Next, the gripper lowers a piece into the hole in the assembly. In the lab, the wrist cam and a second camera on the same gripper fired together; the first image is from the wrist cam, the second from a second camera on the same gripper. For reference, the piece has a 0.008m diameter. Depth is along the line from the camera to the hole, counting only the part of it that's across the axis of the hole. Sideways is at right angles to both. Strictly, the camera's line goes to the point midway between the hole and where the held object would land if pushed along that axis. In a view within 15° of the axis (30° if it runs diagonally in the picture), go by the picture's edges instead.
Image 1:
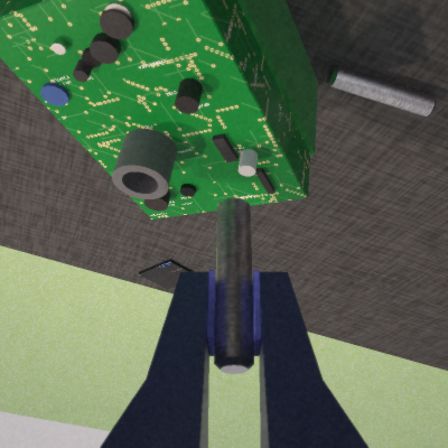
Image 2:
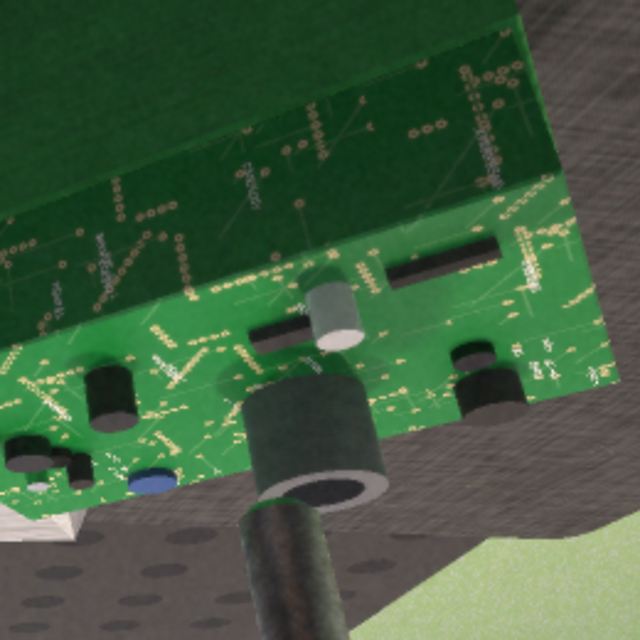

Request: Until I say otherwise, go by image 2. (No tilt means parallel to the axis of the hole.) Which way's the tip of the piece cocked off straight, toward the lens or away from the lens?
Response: Away

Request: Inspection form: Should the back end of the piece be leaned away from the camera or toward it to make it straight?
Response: The back end should be leaned 7° away from the camera.

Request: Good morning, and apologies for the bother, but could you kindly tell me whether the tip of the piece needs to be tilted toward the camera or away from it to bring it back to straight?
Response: Toward

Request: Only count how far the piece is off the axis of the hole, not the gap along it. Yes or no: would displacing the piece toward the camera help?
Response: No

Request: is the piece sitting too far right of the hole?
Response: no
